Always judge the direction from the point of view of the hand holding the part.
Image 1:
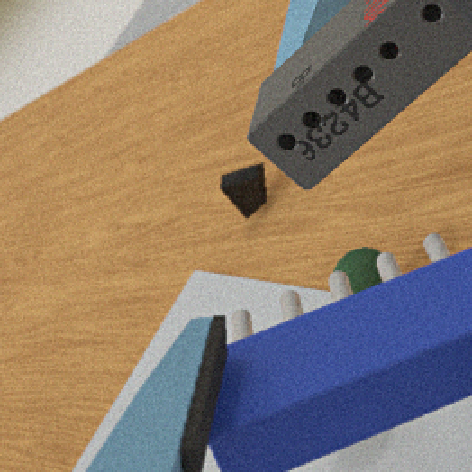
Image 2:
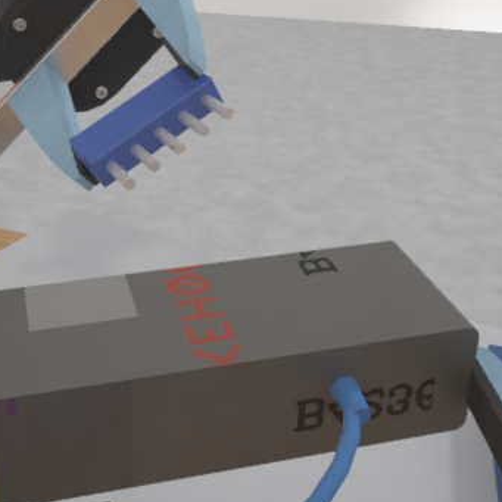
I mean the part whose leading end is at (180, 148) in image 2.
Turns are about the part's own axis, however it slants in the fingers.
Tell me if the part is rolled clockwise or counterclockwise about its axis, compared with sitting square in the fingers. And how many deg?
Counterclockwise, 19 deg
